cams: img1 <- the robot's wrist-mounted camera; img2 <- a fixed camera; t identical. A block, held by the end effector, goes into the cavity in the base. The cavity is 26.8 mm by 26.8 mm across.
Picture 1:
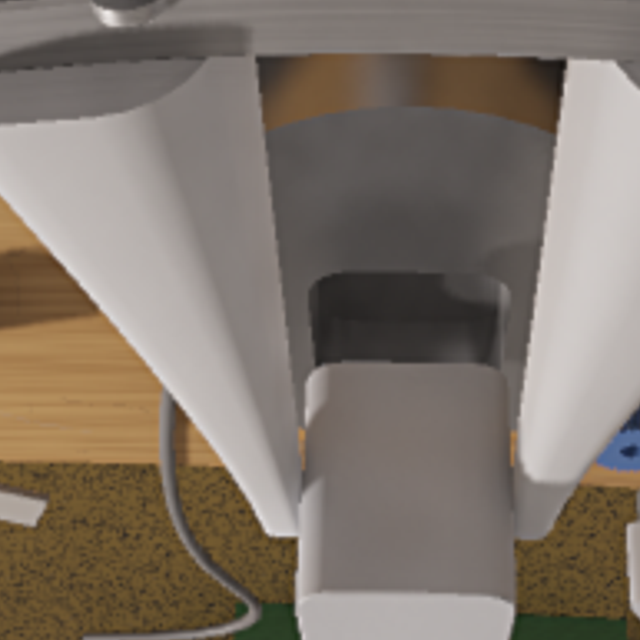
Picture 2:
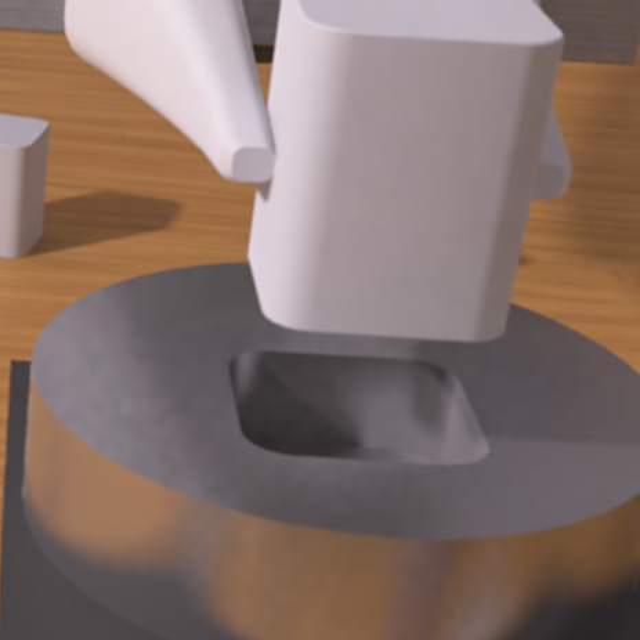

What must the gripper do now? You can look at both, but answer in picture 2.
It's lined up and straight, so slide it straight in.

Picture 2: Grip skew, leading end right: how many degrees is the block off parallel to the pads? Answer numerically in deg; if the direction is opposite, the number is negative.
0

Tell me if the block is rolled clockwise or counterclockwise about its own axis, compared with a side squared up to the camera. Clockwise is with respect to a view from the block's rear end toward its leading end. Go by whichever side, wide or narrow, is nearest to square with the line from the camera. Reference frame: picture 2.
counterclockwise
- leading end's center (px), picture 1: (407, 416)
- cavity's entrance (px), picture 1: (408, 333)
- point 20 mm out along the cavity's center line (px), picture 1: (407, 458)
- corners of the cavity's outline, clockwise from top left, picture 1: (304, 272), (514, 274), (499, 388), (317, 386)
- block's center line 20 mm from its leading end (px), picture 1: (406, 553)
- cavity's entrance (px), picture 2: (353, 404)
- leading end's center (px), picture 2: (370, 291)
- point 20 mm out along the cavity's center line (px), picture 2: (380, 236)
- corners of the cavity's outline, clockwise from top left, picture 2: (224, 348), (450, 361), (498, 467), (244, 453)
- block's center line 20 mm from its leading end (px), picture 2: (400, 111)
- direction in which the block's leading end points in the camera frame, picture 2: [-0.05, 0.87, 0.48]
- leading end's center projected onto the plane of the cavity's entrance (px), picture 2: (352, 403)
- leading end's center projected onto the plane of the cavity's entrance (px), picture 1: (408, 332)

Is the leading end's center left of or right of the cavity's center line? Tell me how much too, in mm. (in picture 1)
0.1 mm left
